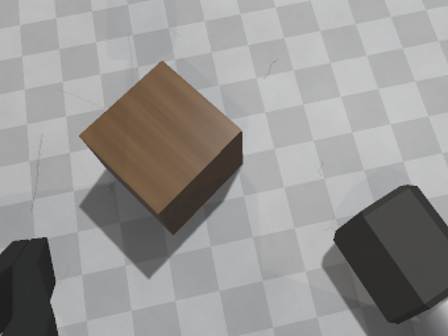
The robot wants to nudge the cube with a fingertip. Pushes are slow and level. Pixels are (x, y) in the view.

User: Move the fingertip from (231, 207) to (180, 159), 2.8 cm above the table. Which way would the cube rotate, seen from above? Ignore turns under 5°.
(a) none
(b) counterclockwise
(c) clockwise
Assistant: a
